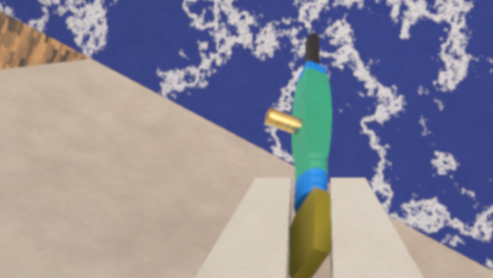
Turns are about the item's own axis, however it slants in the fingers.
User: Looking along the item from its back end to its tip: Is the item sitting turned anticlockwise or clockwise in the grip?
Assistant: clockwise
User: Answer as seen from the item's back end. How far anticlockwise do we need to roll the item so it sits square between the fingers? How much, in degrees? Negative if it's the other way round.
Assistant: 25
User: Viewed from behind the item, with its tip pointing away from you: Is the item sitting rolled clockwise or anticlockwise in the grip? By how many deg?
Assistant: 25 deg clockwise
